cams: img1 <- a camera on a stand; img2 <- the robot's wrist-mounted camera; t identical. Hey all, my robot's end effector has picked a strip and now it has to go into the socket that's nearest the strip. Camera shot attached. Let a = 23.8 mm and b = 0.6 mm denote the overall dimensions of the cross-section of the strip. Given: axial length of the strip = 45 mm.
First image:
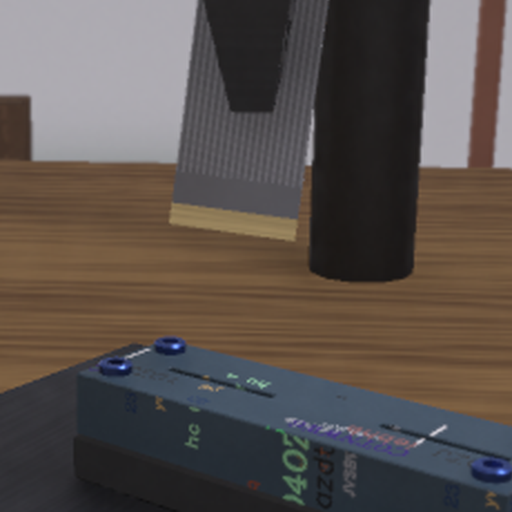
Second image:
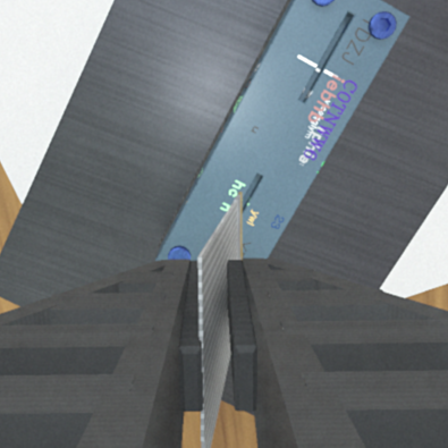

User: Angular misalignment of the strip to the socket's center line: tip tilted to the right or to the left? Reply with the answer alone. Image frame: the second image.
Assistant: Right

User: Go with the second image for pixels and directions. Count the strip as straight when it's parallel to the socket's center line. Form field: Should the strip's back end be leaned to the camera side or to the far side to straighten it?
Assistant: The back end should be leaned 7° to the far side.

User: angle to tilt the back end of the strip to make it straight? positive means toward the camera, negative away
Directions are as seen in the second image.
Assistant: -7°

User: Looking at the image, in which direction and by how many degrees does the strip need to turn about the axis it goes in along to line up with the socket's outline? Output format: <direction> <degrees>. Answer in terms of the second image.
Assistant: clockwise 29

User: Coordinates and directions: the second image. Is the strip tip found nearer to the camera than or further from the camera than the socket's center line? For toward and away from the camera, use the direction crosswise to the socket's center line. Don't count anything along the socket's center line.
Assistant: Nearer

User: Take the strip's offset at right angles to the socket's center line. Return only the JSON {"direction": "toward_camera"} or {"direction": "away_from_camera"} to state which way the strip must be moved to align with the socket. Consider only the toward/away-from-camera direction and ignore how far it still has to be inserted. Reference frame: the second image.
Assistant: {"direction": "away_from_camera"}

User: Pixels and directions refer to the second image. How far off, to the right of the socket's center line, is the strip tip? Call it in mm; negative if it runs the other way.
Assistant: -1.1

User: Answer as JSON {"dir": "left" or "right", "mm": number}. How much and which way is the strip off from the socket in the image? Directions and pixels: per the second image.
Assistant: {"dir": "left", "mm": 1.1}
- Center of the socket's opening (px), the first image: [219, 381]
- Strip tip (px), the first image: [231, 232]
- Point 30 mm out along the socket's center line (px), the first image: [223, 230]
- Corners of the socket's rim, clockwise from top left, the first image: [165, 369], [171, 366], [276, 394], [270, 397]
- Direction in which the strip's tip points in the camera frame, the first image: [-0.12, 0.98, 0.18]
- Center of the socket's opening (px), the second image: [238, 213]
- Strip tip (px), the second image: [240, 247]
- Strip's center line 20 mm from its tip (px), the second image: [229, 281]
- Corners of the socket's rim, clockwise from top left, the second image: [257, 173], [263, 176], [220, 252], [215, 249]
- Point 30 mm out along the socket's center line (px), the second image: [247, 254]
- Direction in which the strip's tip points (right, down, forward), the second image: [0.17, -0.11, 0.98]
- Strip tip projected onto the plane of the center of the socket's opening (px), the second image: [234, 208]
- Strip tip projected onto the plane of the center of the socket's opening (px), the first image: [228, 379]

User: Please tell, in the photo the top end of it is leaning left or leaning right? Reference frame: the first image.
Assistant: right

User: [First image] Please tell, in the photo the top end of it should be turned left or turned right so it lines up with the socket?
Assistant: left
